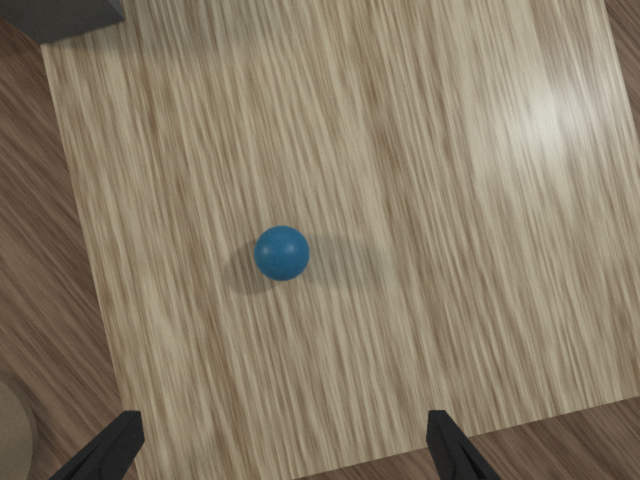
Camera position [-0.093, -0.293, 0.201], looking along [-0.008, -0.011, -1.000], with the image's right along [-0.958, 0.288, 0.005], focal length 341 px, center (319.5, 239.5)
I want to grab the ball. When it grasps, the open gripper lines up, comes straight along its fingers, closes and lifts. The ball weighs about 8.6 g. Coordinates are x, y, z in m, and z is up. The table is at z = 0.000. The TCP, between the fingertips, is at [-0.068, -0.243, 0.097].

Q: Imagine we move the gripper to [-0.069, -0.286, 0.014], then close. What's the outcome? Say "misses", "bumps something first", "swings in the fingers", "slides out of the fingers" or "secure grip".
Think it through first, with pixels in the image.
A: Open fingertips: [200, 268] and [357, 268]
Their height above the table: 0.014 m
Way in: clear.
The fingers overlap it by 0.013 m from their tips.
Width at the pads: 0.028 m
Once gripped, the pads press on it about 20° from head-on.
Weight: about 8.6 g
Center of mass: [281, 253]
The pads can hold that.
Answer: secure grip

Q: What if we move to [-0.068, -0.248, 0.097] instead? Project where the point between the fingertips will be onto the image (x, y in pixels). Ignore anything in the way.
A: [280, 410]

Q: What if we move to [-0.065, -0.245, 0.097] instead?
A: [274, 421]

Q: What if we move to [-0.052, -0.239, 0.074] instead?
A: [252, 416]
